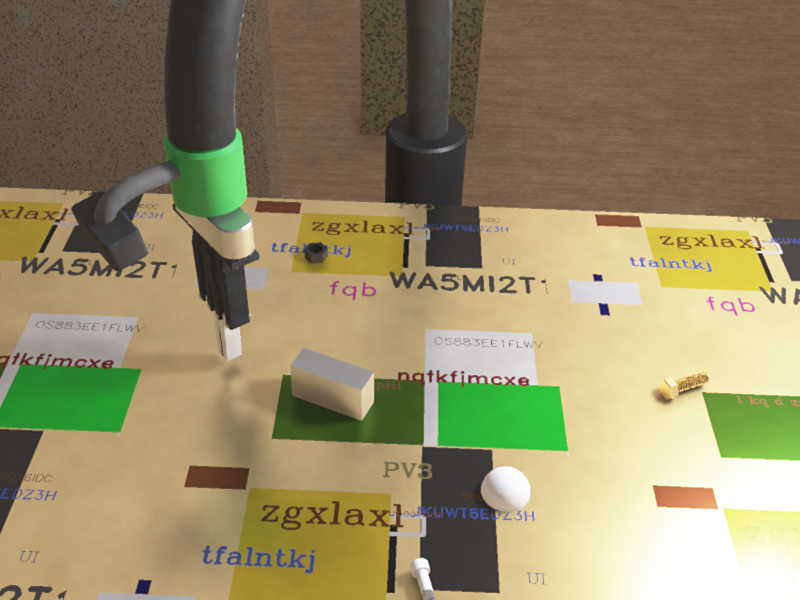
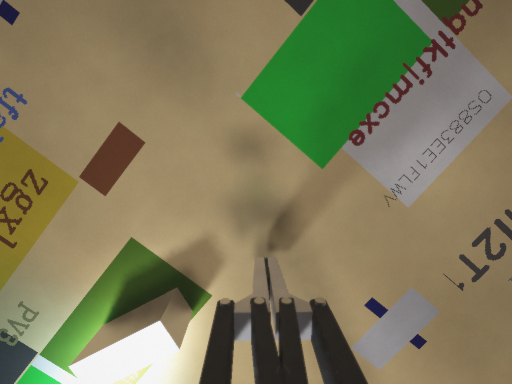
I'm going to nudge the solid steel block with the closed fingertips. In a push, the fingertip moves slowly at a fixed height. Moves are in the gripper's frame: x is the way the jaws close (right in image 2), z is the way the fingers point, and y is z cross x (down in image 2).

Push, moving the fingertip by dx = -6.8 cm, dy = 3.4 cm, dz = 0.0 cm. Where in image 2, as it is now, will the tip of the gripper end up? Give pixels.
[162, 315]

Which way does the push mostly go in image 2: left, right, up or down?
left

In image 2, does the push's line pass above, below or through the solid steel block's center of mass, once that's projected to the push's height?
Through it

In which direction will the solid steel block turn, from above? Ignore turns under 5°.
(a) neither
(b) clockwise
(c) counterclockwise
a

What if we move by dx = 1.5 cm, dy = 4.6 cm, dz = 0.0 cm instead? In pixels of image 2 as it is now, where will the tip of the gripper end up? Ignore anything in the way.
[286, 330]
